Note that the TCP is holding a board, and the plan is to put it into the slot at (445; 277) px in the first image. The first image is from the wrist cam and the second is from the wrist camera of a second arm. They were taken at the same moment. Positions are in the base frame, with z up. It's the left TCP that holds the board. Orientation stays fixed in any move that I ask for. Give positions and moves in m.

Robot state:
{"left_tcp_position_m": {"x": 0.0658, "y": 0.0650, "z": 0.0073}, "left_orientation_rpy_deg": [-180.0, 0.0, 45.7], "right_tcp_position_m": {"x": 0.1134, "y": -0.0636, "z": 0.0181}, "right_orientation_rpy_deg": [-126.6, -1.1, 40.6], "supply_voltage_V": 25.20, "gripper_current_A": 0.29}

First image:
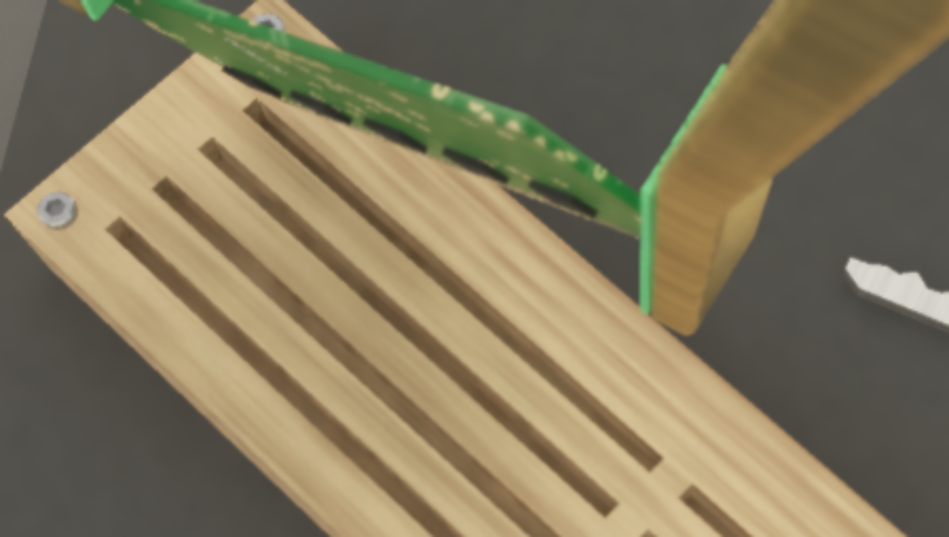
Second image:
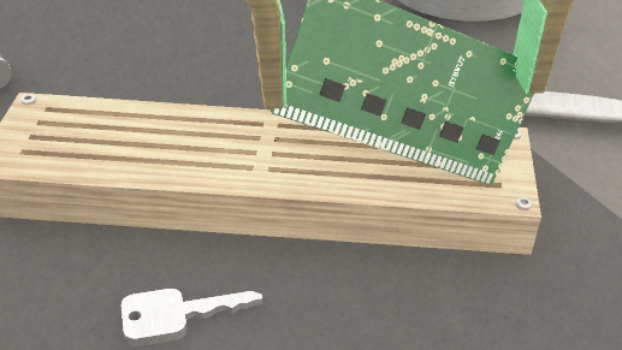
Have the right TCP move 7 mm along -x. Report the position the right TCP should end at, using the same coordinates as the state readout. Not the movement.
{"x": 0.1064, "y": -0.0636, "z": 0.0181}
